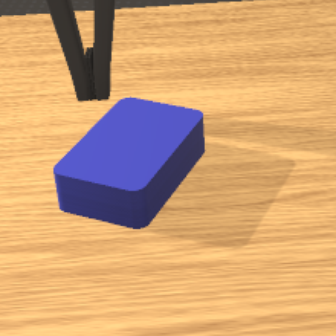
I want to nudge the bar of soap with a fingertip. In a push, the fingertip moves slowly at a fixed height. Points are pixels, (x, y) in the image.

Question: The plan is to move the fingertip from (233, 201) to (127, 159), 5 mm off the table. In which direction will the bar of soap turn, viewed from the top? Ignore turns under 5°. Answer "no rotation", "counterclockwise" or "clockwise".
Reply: counterclockwise
